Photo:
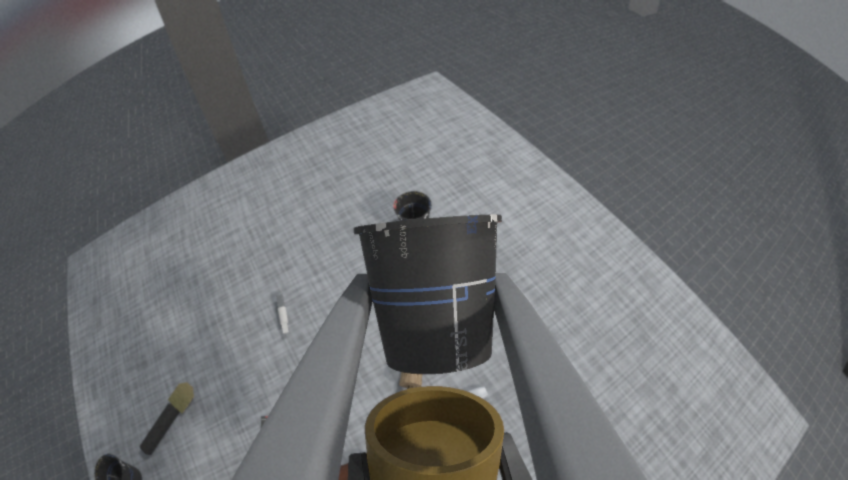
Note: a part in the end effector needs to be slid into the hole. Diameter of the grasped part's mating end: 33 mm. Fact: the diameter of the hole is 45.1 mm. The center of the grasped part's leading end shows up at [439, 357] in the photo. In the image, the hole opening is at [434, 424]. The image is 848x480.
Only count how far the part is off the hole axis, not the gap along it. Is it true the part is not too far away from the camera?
Yes

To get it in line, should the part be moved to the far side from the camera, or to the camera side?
To the far side from the camera, 9.3 mm.

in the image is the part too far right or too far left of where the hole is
too far right

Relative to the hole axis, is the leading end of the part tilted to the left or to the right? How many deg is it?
6° right

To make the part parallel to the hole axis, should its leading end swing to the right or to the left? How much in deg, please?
6° left

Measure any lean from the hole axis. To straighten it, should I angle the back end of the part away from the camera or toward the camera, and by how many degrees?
Toward the camera, 15 degrees

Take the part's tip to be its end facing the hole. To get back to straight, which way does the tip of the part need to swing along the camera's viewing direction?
Away from the camera

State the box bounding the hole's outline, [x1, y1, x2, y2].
[374, 390, 494, 466]

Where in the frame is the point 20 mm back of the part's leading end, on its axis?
[433, 295]

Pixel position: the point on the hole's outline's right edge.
[494, 424]

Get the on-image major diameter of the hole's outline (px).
121

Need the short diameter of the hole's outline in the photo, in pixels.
76

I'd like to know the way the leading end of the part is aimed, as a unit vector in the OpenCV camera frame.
[0.09, 1.00, 0.00]

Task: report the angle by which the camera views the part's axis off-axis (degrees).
74

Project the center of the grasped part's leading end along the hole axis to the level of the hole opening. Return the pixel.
[436, 440]

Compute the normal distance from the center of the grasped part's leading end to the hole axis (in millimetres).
9.3
